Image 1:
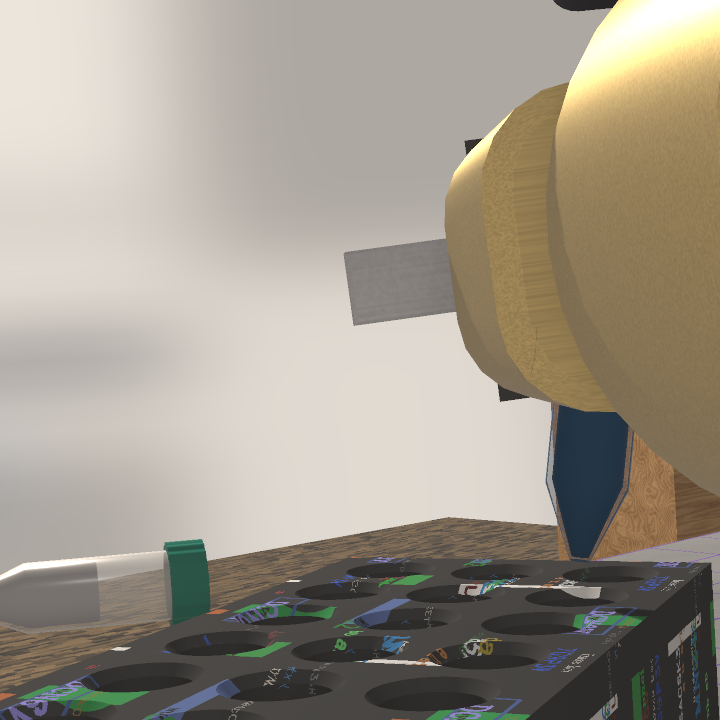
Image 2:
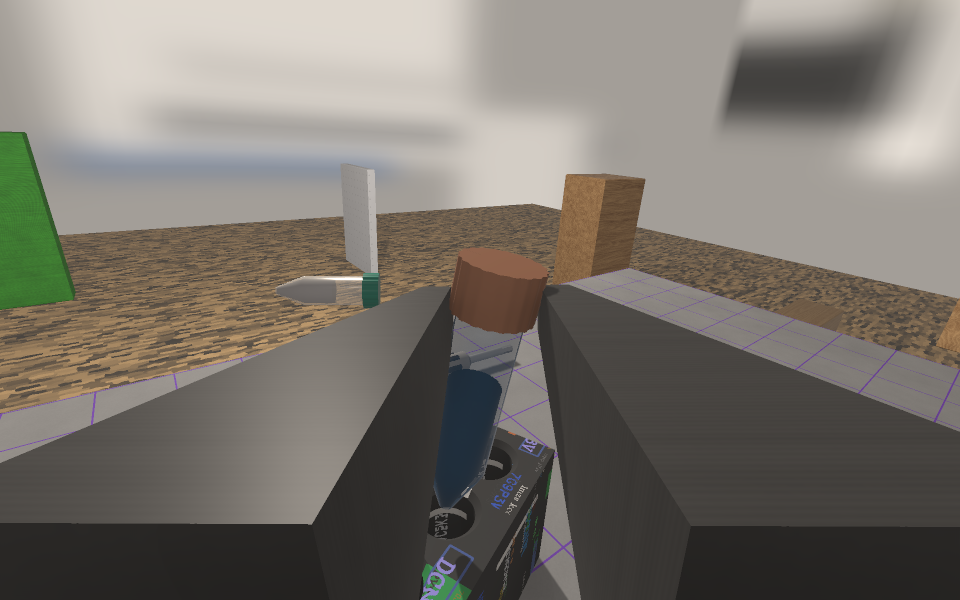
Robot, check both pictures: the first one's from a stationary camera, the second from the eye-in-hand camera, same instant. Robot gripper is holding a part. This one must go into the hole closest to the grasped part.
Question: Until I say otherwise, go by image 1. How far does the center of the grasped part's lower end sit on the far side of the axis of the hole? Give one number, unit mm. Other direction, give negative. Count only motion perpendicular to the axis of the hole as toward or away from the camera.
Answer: -5
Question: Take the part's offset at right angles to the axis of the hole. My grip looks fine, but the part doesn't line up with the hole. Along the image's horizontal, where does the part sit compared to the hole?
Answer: To the right of it.
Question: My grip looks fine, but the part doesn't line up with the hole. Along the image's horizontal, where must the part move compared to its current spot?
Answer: To the left of it.
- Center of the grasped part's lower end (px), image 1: [579, 560]
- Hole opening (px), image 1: [576, 596]
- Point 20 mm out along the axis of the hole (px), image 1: [571, 500]
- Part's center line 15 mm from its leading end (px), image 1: [586, 486]
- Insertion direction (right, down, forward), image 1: [0.06, 1.00, 0.02]
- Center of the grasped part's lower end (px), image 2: [446, 503]
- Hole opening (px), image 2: [447, 509]
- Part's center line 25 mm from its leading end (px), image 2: [462, 434]
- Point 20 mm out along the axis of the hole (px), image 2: [449, 457]
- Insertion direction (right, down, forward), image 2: [-0.06, 0.93, 0.36]
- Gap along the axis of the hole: 8 mm
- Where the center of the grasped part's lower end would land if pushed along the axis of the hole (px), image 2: [445, 524]
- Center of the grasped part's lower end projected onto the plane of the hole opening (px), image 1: [581, 601]
